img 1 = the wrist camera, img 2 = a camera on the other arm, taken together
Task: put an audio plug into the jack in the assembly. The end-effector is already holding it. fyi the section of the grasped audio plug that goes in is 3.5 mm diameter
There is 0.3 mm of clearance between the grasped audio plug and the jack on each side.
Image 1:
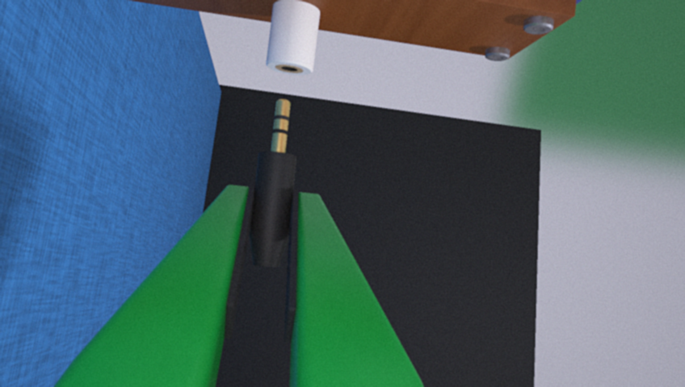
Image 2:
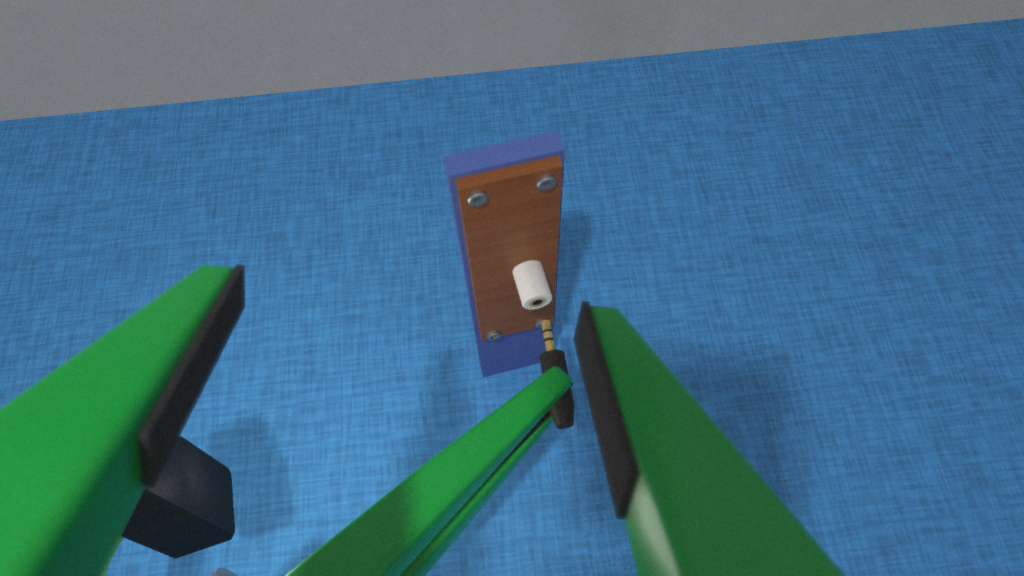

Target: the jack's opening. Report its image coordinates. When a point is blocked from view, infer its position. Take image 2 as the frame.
[537, 302]
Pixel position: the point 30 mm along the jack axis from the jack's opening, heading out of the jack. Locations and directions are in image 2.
[560, 374]
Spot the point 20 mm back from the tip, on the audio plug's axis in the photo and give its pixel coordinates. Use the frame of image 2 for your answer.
[554, 370]
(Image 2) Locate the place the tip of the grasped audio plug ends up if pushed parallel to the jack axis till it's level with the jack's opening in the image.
[539, 302]
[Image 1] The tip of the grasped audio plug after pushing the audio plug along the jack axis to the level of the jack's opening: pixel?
[287, 69]
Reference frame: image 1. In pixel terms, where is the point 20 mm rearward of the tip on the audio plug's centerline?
[275, 179]
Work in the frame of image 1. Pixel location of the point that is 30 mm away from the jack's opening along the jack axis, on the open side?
[274, 188]
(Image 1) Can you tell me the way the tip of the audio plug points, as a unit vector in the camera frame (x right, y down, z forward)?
[0.09, -0.99, 0.15]
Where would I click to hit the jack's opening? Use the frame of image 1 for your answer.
[289, 68]
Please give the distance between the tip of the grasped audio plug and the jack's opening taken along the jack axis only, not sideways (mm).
7.9
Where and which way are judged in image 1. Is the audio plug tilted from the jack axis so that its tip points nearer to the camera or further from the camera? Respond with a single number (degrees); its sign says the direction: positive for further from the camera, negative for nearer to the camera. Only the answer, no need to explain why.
6
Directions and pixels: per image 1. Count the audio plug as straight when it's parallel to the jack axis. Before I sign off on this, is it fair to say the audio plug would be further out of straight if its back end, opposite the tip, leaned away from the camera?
No
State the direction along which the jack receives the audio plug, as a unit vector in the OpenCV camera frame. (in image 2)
[-0.25, -0.85, 0.45]
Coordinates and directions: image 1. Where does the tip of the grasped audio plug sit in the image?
[283, 100]
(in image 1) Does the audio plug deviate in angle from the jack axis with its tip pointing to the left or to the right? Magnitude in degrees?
1° left
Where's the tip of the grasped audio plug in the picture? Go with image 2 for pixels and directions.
[545, 320]
